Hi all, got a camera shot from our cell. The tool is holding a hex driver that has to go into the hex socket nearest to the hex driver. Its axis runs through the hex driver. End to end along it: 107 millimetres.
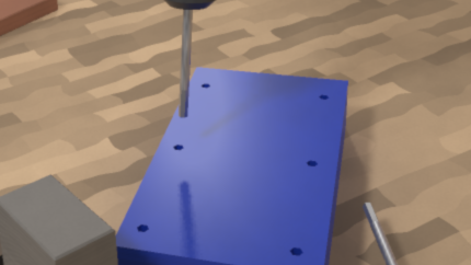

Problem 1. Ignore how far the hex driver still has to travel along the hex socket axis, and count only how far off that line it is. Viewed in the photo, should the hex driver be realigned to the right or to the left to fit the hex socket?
Left
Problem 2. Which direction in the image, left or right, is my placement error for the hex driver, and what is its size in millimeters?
Right, 1.9 mm
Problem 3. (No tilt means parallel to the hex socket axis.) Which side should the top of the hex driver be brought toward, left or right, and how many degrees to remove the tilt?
Left, 5°
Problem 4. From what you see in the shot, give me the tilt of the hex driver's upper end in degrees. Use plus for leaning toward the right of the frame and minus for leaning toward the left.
5°
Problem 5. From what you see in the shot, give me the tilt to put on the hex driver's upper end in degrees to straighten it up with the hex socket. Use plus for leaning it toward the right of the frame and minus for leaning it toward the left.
-5°
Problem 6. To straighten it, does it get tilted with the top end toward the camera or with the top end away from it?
Top toward
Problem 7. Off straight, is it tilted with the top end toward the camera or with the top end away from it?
Top away
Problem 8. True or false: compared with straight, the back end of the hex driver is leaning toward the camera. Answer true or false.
false
